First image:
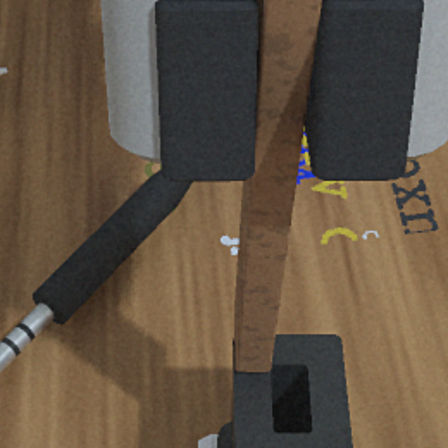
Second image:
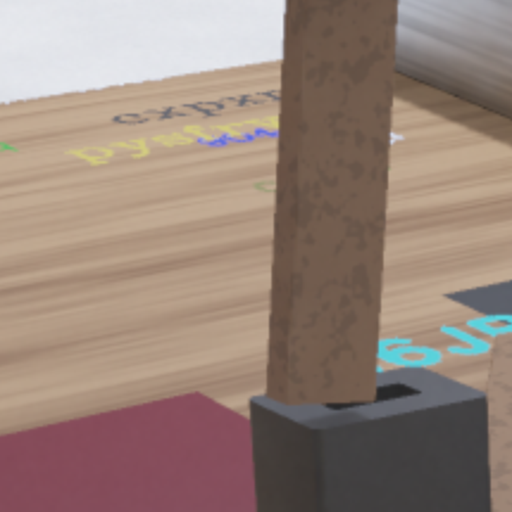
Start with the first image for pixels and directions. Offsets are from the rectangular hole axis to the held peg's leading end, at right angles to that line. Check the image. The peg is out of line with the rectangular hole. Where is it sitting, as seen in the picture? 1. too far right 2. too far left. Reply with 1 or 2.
2

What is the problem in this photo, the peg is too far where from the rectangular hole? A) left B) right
A

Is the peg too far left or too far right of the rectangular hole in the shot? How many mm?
Left, 5.2 mm

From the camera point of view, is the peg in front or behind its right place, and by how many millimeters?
Behind, 7.0 mm

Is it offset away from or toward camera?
Away

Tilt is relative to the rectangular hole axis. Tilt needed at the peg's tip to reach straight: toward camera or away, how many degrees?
Toward, 8°

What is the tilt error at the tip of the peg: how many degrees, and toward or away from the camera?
8° away from the camera

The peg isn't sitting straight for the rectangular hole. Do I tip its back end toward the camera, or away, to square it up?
Away

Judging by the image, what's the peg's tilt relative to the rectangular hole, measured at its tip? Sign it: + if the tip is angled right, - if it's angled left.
-2°
